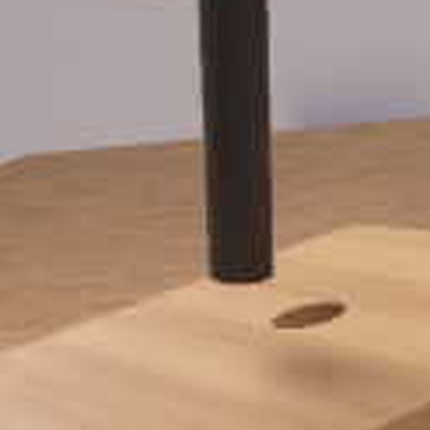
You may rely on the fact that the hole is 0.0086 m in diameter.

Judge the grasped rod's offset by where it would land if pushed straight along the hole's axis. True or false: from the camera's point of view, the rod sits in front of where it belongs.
True

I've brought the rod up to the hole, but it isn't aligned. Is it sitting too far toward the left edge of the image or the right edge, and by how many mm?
The left edge, 6.0 mm

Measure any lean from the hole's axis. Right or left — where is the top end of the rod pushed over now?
It is pushed over to the right.

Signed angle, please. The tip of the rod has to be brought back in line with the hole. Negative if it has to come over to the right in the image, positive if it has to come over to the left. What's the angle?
-11.0°

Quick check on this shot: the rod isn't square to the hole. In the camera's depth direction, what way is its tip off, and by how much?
Away from the camera, 5.1°
